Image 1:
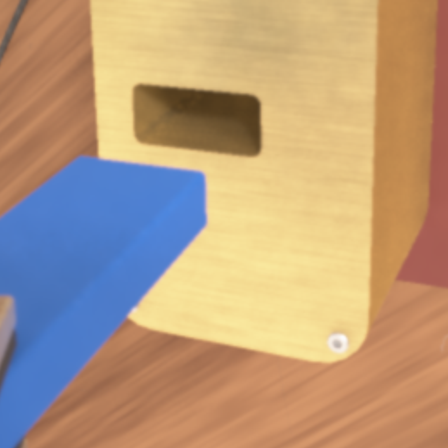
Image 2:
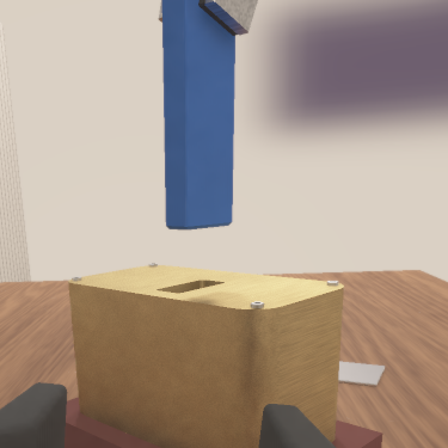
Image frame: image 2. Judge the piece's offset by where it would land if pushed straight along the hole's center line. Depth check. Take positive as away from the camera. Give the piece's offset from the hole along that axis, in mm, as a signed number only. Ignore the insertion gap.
-4.7
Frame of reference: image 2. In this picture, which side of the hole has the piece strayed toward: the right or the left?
It has strayed toward the right.
